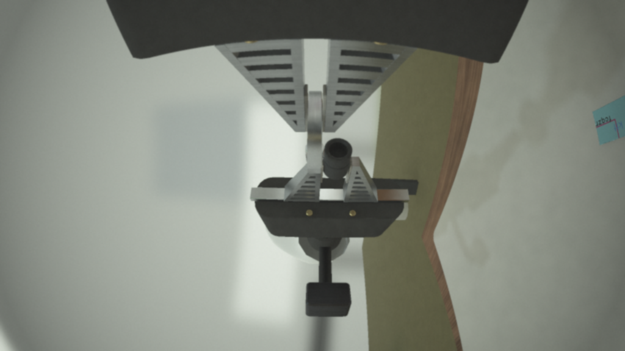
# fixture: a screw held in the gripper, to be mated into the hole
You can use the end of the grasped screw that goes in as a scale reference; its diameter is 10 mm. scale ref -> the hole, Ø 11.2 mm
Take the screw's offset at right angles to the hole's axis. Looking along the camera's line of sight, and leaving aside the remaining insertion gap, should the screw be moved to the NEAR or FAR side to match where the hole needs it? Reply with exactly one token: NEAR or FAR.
FAR
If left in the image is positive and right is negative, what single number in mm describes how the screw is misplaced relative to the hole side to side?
+12.9 mm
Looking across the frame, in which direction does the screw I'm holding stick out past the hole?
To the left.
